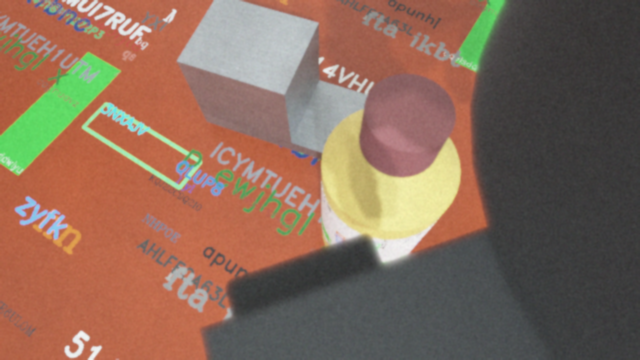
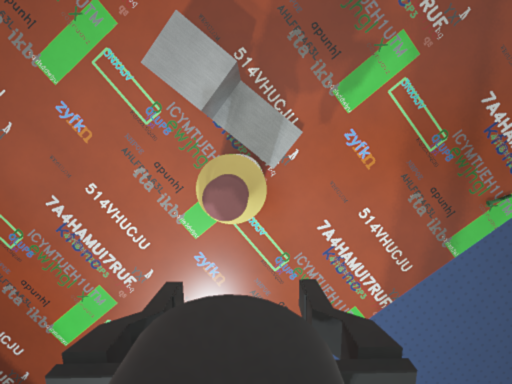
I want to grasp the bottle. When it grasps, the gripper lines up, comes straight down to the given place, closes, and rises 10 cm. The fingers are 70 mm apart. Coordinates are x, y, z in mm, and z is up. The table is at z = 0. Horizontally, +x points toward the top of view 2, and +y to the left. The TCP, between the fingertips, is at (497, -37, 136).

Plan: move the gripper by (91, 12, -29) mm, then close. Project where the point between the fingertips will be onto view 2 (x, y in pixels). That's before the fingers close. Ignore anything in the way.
(225, 142)

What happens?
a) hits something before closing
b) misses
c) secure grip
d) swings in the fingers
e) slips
b

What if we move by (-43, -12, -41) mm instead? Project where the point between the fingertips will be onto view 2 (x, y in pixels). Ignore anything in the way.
(260, 312)

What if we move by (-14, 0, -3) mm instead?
(241, 310)

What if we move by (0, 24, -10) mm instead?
(206, 284)

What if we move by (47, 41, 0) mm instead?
(168, 219)

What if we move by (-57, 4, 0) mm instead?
(236, 374)

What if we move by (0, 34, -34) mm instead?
(198, 267)

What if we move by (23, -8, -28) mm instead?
(254, 241)

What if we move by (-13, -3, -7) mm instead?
(246, 306)
